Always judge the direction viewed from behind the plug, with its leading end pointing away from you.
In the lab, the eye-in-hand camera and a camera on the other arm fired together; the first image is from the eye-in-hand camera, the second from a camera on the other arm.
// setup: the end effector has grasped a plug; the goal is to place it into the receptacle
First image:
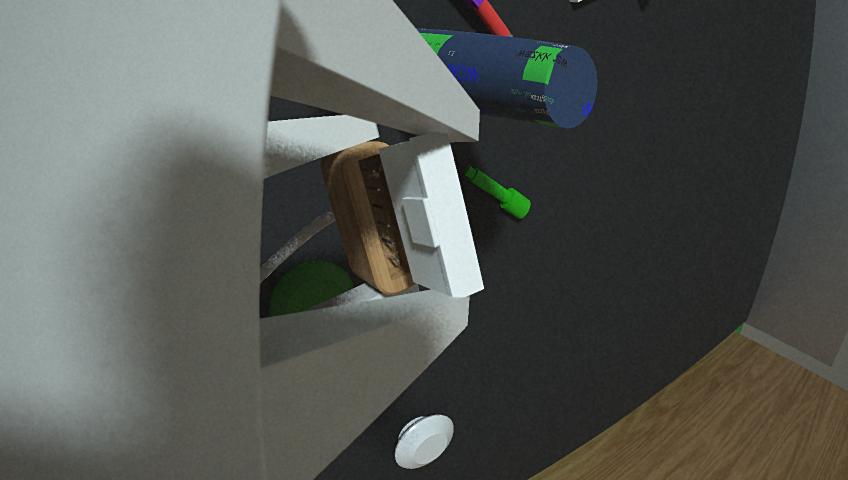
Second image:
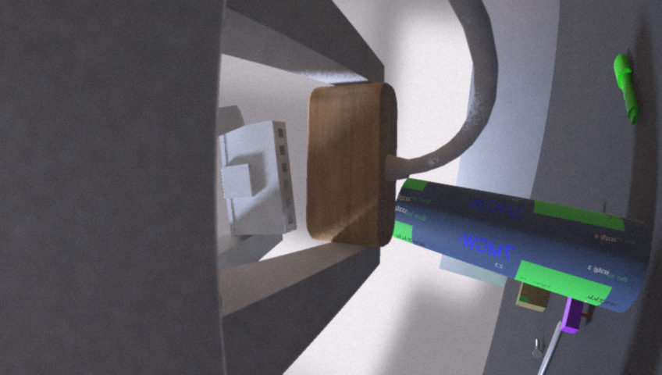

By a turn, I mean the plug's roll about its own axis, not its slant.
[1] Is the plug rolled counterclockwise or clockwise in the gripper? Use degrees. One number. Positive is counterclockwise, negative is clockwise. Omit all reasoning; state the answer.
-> 20

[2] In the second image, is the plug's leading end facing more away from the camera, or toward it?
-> Toward
